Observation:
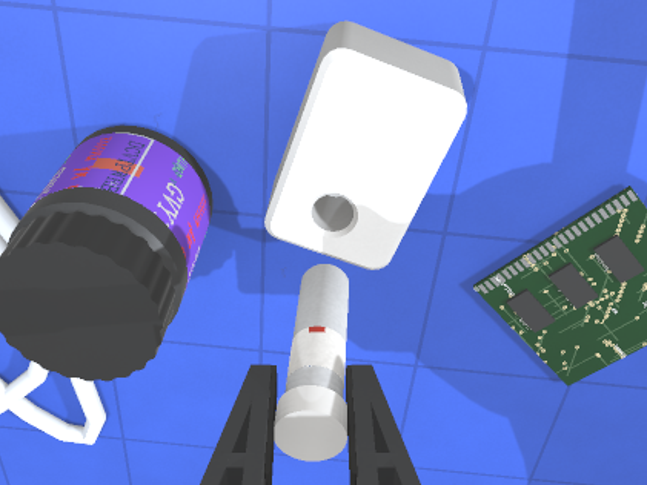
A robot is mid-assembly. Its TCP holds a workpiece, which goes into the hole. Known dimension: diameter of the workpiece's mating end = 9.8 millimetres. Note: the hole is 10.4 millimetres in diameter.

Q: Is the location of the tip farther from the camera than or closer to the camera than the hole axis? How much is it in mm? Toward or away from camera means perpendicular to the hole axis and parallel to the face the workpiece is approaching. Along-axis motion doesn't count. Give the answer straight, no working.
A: closer, 3.5 mm
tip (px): x=325, y=281
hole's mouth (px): x=332, y=215
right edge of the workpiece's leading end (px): x=346, y=283
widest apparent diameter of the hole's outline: 42 px
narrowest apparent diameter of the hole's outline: 37 px
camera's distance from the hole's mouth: 17.4 cm
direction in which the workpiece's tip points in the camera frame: [0.07, -0.63, 0.78]
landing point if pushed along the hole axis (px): x=333, y=203
